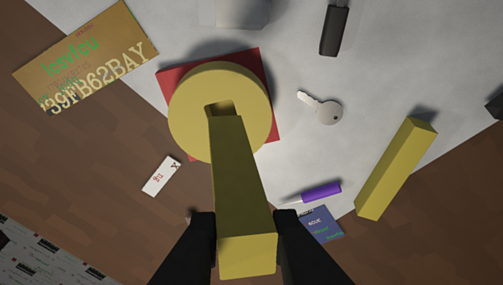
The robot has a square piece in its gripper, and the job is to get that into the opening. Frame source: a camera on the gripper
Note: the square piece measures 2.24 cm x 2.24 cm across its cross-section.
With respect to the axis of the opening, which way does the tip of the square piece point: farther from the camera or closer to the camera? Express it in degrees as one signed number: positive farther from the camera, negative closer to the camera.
1

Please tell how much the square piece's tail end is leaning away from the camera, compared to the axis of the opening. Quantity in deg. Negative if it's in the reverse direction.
-1

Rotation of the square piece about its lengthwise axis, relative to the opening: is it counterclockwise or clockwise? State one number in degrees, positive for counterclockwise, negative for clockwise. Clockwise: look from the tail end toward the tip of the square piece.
-14

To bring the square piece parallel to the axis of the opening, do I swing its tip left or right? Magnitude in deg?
right, 6°

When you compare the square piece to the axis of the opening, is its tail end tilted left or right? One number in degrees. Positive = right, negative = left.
6

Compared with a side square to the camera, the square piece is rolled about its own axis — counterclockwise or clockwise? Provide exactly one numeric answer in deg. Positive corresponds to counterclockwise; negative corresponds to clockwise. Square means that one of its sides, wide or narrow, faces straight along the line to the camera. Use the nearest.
-7

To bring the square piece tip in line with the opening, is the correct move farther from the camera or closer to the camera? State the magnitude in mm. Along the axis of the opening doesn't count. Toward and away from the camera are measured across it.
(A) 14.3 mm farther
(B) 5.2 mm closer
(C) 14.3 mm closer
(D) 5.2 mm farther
A

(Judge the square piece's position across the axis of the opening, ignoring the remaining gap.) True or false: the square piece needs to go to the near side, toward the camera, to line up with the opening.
False
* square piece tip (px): (225, 131)
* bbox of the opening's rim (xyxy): [203, 98, 240, 132]
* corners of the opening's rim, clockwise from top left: (203, 105), (232, 98), (240, 125), (212, 132)
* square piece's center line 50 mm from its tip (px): (232, 171)
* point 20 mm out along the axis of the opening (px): (221, 125)
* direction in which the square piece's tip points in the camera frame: [-0.15, -0.47, 0.87]
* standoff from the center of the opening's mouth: 57.1 mm
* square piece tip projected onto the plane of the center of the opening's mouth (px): (226, 100)
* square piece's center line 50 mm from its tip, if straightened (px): (223, 172)
